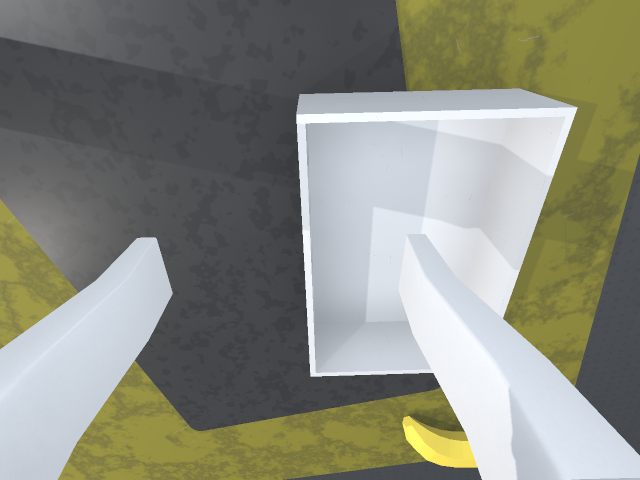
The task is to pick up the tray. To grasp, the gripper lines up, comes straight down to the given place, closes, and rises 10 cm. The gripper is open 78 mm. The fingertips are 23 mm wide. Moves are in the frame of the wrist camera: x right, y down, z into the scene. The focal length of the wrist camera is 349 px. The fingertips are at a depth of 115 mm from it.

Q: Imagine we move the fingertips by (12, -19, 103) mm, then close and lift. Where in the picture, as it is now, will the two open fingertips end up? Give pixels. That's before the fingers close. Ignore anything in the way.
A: (257, 223) and (382, 221)

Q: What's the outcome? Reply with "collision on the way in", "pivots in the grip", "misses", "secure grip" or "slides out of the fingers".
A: secure grip

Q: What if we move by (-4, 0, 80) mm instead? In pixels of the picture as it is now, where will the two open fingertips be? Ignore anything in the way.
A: (221, 256) and (361, 254)

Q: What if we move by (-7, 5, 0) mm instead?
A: (144, 282) and (381, 279)
